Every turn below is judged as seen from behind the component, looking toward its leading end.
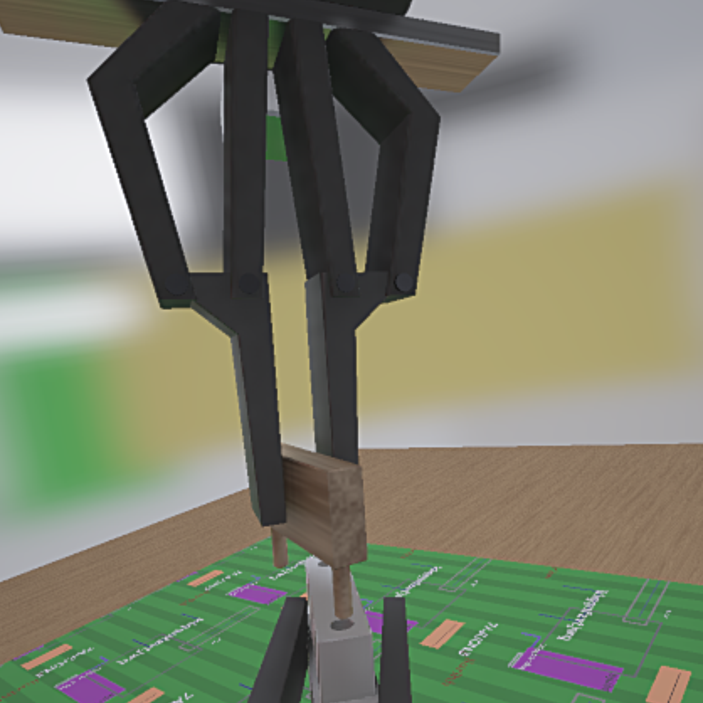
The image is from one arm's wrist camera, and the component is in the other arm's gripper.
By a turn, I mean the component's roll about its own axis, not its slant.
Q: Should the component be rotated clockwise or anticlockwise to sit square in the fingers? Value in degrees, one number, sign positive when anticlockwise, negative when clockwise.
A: -11

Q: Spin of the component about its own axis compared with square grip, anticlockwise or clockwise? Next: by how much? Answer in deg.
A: anticlockwise, 11°
